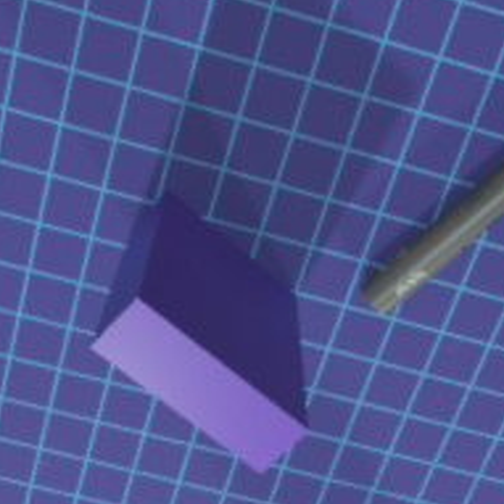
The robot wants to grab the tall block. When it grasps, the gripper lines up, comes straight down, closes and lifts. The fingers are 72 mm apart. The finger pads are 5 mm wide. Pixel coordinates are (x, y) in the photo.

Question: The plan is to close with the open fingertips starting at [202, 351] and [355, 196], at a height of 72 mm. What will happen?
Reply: A finger hits the tall block on the way in.
